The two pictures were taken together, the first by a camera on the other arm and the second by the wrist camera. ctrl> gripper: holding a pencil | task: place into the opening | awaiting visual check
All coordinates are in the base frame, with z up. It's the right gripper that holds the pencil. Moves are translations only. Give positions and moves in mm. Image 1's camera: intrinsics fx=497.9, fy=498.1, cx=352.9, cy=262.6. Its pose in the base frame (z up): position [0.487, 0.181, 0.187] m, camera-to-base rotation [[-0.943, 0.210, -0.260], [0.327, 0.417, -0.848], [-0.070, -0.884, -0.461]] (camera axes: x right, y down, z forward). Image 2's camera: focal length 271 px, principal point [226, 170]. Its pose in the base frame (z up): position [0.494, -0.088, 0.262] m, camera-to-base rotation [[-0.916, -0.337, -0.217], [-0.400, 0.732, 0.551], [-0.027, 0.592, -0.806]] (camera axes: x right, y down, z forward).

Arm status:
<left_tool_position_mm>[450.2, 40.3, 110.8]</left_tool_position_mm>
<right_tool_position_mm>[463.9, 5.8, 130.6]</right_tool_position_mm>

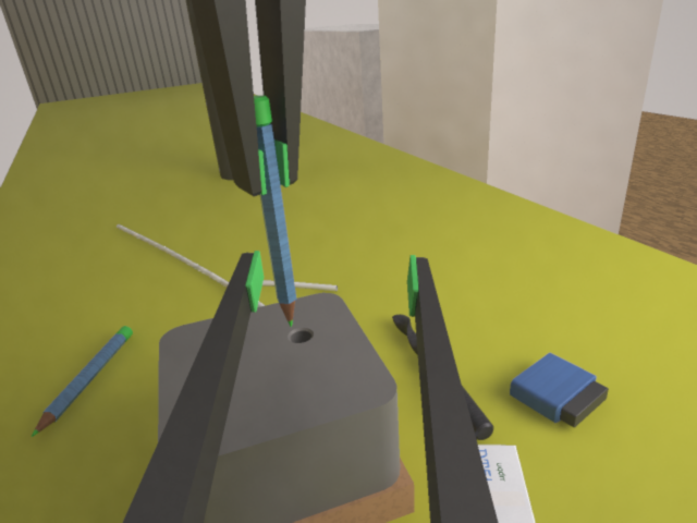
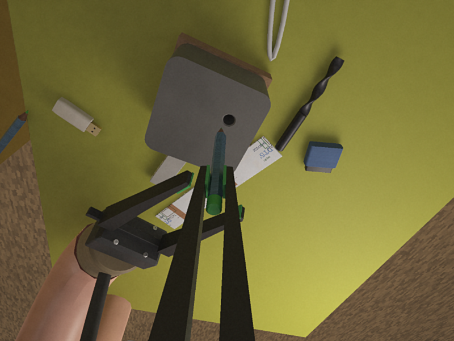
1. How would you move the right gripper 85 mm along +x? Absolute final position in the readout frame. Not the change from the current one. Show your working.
Now at [463.9, 5.8, 130.6]
Move by [85.0, 0.0, 0.0]
x: 463.9 + 85.0 = 548.9
y: 5.8 + 0.0 = 5.8
z: 130.6 + 0.0 = 130.6
Answer: [548.9, 5.8, 130.6]
